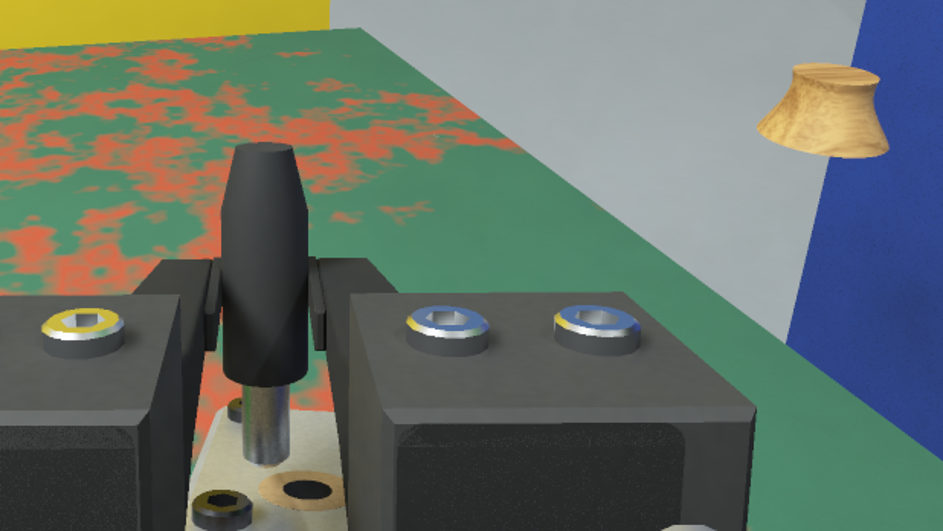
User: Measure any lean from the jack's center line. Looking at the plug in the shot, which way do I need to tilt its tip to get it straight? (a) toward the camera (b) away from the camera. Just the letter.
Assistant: a
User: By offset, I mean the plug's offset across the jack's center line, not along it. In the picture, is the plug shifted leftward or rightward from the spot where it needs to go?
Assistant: It's shifted leftward.
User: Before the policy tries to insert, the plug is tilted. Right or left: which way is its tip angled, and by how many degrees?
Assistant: Right, 1.7 degrees
